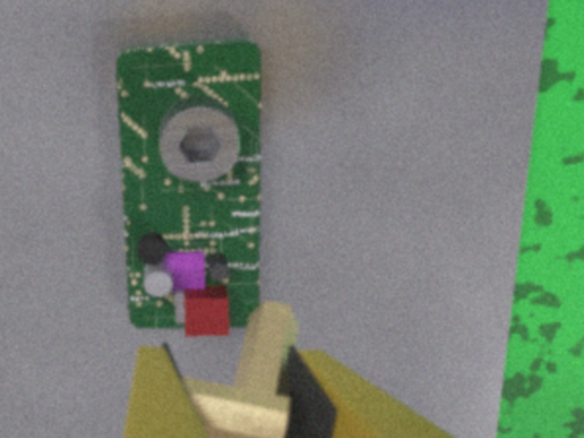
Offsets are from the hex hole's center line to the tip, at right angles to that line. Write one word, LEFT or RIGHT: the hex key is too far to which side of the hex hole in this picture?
RIGHT

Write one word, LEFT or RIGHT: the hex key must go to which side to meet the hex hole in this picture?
LEFT

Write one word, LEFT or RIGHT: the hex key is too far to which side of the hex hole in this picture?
RIGHT

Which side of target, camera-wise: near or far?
Far.

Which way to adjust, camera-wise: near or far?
Near.

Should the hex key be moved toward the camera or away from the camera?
toward the camera

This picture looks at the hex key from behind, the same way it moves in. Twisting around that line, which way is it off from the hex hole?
Clockwise.

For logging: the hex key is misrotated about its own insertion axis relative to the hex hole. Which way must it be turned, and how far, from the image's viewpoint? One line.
counterclockwise 8 degrees

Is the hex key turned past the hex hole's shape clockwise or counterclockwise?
clockwise

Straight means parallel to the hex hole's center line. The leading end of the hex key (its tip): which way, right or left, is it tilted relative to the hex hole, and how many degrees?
Right, 11°

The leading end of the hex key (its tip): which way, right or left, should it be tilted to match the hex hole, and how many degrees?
Left, 11°
